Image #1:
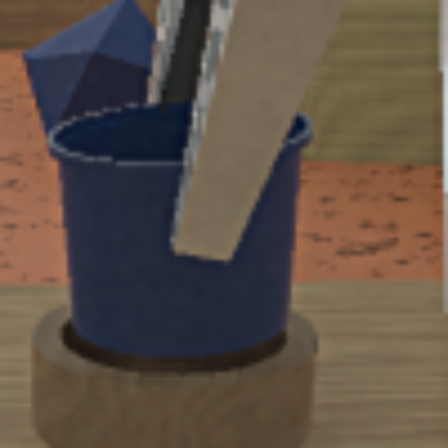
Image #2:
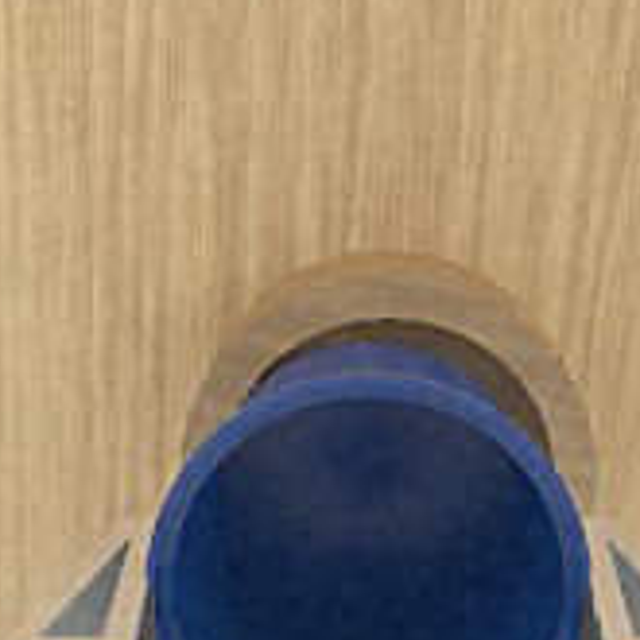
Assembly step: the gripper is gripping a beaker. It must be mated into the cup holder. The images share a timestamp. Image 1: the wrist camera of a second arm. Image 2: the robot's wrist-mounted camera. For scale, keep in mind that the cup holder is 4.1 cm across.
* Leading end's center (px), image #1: [179, 318]
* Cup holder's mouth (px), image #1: [172, 333]
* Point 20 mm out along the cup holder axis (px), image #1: [175, 228]
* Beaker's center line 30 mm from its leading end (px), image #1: [177, 156]
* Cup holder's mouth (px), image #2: [387, 483]
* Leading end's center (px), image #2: [368, 499]
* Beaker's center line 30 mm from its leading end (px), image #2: [368, 581]
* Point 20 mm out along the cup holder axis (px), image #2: [388, 538]
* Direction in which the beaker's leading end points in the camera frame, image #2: [0.00, -0.32, 0.95]
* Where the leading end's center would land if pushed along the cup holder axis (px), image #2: [368, 489]
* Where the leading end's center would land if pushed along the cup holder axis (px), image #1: [178, 337]
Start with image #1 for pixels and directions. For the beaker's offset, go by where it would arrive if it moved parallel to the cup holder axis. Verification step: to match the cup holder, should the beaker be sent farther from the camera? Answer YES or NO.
YES
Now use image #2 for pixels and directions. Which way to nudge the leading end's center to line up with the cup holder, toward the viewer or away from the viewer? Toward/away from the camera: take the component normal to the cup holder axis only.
Toward
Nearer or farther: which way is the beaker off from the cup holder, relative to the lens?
Farther
